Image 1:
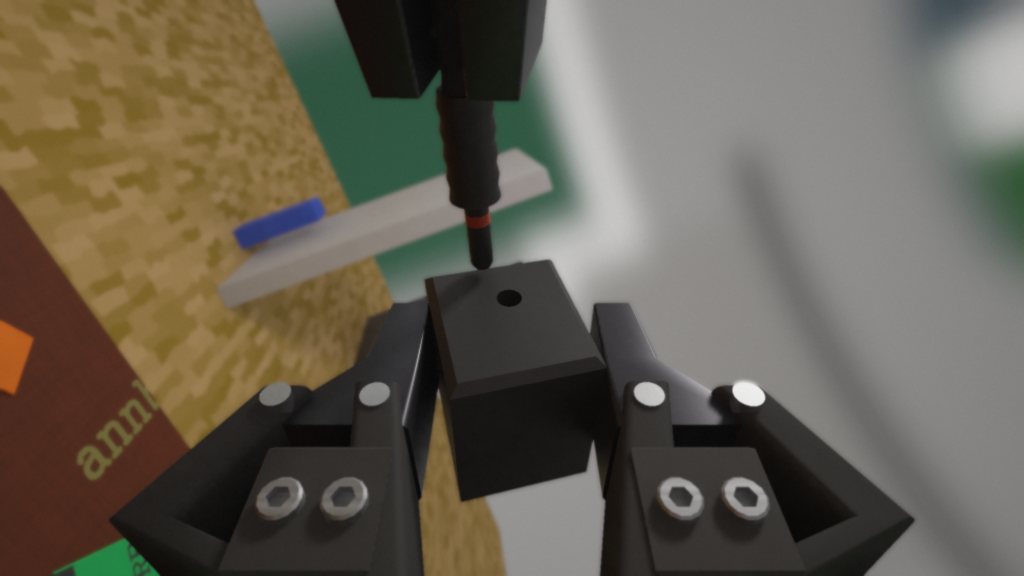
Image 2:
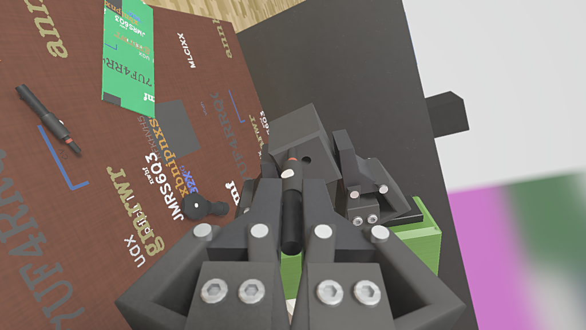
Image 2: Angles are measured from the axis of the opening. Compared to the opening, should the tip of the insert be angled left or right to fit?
Left.

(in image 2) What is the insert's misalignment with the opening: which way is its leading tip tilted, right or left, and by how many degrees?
Right, 3.4 degrees

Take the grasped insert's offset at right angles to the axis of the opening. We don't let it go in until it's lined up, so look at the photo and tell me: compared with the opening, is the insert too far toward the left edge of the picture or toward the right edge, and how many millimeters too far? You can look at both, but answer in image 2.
Toward the left edge, 6 mm

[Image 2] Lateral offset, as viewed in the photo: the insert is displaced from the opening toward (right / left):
Left

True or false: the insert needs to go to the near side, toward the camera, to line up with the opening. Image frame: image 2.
False

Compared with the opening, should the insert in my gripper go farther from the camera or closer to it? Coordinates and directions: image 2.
It should go farther from the camera.
